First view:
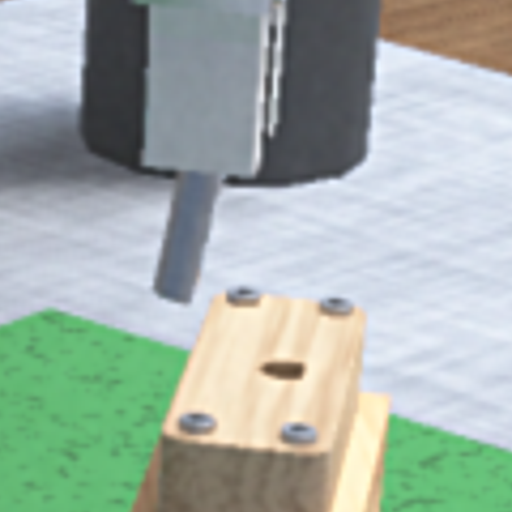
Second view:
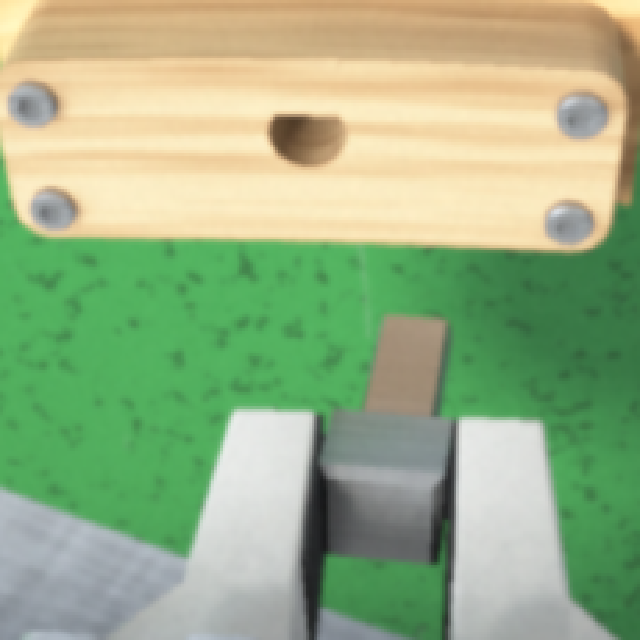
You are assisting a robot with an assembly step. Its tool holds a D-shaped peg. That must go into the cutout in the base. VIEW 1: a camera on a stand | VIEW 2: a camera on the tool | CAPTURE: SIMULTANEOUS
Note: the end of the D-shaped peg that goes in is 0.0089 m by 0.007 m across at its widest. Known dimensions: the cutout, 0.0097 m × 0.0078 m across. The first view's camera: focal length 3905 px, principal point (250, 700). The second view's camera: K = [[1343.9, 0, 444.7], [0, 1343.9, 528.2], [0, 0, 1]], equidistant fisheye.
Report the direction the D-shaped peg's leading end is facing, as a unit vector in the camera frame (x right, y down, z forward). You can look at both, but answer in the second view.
[0.09, -0.67, 0.73]
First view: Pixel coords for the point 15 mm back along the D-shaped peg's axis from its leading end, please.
(198, 208)
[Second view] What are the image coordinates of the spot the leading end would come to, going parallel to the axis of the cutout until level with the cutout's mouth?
(421, 251)
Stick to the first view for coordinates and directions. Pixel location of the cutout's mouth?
(287, 370)
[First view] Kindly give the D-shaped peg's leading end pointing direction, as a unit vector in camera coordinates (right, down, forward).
[-0.22, 0.91, 0.35]
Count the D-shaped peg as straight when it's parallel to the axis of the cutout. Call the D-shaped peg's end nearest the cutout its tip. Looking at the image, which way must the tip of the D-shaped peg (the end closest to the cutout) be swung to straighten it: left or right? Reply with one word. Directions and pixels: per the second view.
left
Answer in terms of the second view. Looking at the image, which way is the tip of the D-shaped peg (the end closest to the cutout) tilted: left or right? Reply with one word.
right
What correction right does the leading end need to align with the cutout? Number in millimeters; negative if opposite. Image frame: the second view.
-15.7
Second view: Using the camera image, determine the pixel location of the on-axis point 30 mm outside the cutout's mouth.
(278, 297)
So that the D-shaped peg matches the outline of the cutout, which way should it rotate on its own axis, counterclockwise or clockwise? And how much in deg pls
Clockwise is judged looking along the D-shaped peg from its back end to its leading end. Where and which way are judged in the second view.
0°
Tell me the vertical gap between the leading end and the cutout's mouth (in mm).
15.4 mm
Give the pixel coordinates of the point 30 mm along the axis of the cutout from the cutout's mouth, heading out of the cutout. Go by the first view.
(302, 197)
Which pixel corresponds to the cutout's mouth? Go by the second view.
(307, 134)
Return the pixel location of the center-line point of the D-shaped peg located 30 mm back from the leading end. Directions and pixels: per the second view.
(384, 496)
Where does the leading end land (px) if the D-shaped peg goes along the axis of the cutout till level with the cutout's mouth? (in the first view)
(171, 386)
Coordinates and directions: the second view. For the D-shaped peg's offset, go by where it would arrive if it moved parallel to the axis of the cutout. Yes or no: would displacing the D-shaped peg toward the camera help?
Yes
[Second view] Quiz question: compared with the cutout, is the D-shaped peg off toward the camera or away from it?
Away from it
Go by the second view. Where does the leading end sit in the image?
(416, 332)
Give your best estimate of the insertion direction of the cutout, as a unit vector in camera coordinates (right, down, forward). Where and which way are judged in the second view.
[0.03, -0.78, 0.63]
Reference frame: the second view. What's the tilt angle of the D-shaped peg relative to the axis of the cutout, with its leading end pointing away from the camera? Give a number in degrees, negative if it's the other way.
+8
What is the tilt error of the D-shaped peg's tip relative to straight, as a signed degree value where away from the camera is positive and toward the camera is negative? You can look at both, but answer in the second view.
+8°
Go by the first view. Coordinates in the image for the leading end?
(178, 296)
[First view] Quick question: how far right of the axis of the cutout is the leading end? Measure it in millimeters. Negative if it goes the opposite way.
-18.9
